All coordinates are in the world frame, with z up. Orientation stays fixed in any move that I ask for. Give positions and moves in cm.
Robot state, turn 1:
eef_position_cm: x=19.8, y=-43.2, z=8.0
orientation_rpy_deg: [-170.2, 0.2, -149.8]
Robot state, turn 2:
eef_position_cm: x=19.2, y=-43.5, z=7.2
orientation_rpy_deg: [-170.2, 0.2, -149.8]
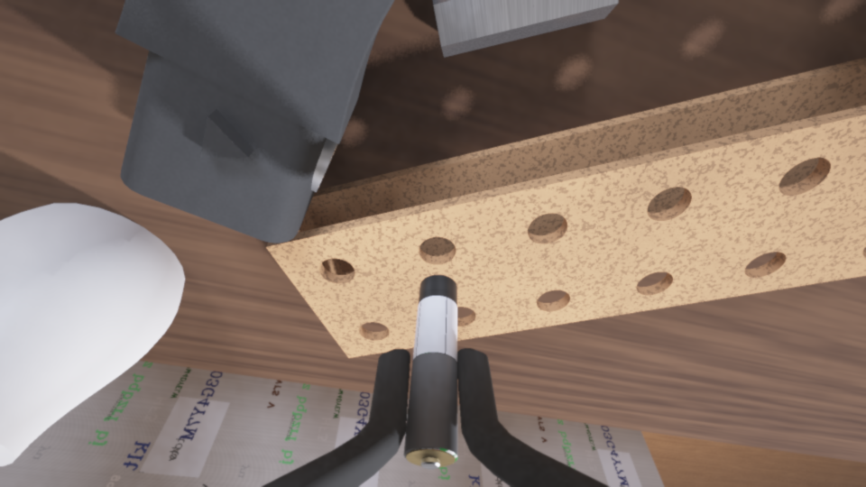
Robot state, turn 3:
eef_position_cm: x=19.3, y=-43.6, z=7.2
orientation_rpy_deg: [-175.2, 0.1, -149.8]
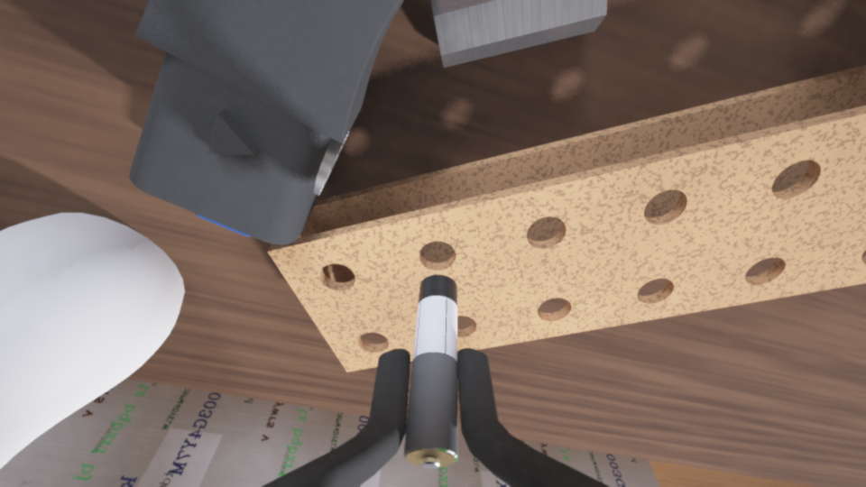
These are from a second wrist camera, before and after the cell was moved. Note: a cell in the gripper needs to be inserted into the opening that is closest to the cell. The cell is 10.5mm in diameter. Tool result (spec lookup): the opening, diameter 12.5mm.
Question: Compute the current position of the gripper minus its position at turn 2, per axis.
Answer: x=0.1, y=-0.1, z=0.0

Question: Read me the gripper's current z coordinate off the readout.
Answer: 7.2 cm
